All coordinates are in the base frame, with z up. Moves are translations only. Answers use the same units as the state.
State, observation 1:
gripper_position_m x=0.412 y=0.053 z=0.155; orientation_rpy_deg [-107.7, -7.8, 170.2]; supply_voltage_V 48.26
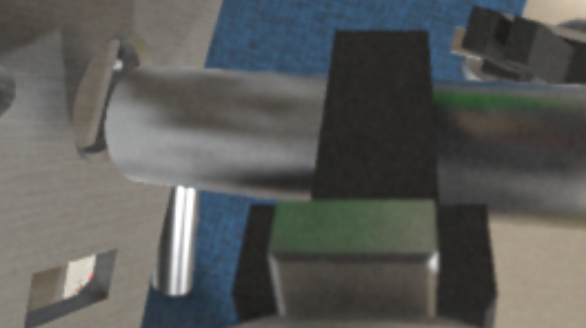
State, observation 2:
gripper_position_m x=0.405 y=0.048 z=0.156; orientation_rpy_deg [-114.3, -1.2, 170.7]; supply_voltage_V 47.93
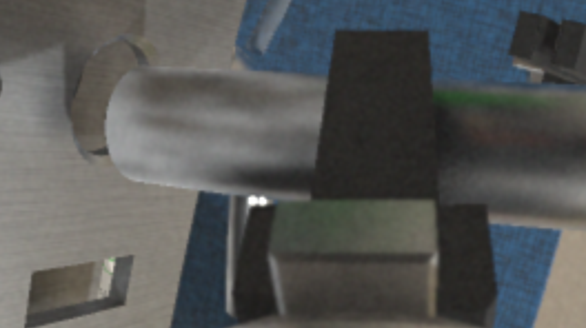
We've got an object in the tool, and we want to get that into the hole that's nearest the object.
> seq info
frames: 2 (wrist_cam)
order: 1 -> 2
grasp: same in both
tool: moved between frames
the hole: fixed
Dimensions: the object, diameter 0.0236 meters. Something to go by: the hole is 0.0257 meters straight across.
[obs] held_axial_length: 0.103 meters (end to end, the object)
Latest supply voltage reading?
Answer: 47.93 V
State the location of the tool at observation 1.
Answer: x=0.412 y=0.053 z=0.155
